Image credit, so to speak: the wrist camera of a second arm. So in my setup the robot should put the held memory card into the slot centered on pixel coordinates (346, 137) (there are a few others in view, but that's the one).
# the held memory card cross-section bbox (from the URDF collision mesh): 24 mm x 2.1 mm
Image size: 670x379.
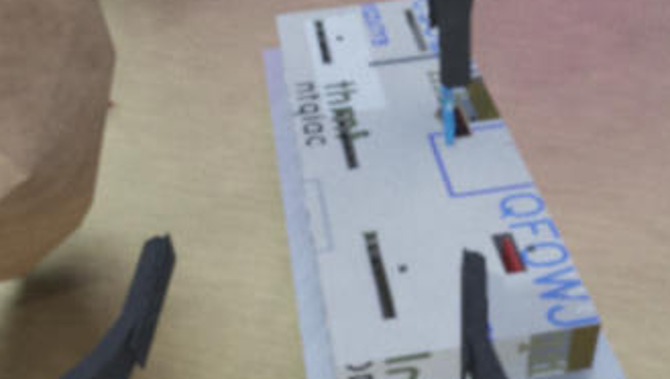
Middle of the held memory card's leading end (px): (446, 116)
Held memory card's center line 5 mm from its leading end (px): (446, 99)
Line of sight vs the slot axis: 54°
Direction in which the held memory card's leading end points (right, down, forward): [0.08, 0.70, 0.71]
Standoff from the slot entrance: 2 mm
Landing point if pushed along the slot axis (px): (446, 123)

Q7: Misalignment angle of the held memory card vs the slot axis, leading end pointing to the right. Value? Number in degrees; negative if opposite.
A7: 2

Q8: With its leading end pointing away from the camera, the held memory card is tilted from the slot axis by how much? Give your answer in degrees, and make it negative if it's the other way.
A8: 0

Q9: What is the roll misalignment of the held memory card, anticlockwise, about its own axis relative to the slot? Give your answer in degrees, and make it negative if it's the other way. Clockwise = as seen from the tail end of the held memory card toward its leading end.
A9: -10

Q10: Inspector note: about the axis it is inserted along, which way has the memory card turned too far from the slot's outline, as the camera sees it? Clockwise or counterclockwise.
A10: clockwise

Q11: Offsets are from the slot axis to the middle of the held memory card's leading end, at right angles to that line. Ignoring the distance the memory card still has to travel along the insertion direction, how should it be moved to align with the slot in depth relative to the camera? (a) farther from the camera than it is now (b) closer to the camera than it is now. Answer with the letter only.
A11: b

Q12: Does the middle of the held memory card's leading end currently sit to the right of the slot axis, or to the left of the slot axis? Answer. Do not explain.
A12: Right

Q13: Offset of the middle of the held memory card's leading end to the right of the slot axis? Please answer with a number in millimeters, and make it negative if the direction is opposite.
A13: 25
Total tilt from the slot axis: 2°
